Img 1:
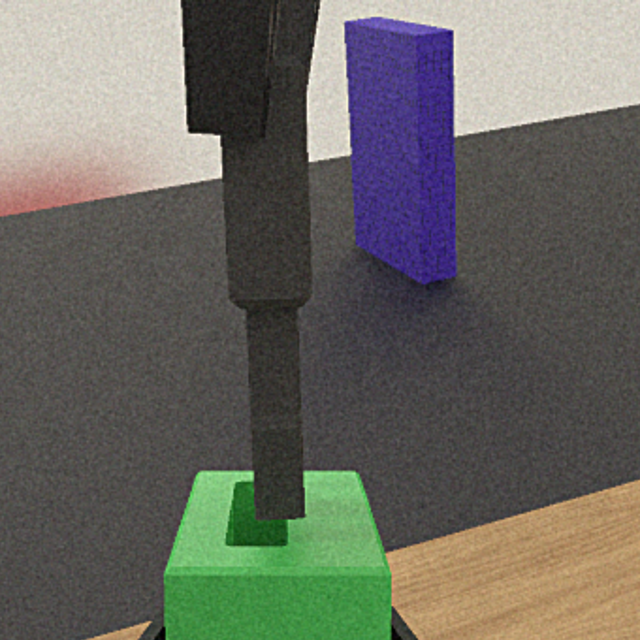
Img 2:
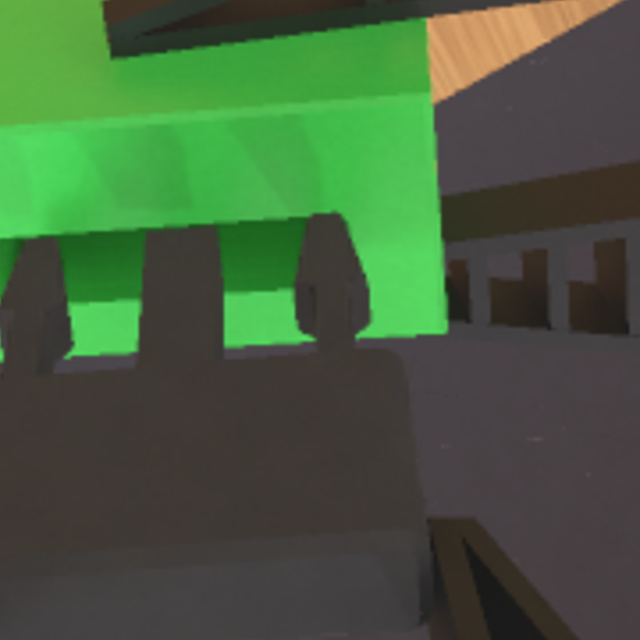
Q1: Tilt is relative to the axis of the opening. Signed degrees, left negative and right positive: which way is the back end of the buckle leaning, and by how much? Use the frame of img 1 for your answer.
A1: -2°

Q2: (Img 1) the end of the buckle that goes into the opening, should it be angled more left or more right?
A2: left

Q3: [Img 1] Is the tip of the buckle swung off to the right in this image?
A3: Yes.

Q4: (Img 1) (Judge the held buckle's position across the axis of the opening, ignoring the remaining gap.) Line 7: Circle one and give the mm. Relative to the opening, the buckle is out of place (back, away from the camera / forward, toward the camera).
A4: Forward, toward the camera, 2 mm

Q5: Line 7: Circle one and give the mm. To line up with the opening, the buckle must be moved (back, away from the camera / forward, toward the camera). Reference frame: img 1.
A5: Back, away from the camera, 2 mm

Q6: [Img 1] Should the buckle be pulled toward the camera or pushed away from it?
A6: pushed

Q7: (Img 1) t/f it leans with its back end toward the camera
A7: true

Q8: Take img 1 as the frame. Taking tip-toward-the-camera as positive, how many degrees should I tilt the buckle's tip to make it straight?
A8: 3 degrees

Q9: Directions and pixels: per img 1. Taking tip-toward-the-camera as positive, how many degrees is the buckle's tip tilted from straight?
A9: -3 degrees

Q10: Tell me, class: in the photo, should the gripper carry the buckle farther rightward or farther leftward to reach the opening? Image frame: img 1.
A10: It should carry it farther leftward.

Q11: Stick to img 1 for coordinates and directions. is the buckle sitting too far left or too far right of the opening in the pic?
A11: too far right
